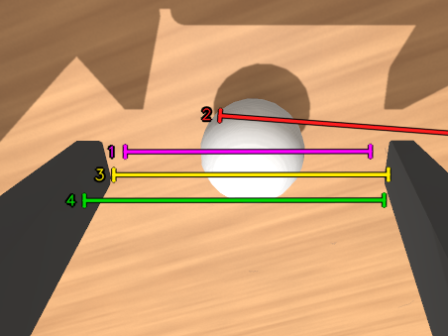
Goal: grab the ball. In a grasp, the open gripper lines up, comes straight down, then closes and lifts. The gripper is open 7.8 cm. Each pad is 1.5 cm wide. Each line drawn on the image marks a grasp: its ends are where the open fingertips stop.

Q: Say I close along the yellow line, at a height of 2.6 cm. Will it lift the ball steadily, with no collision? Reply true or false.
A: false
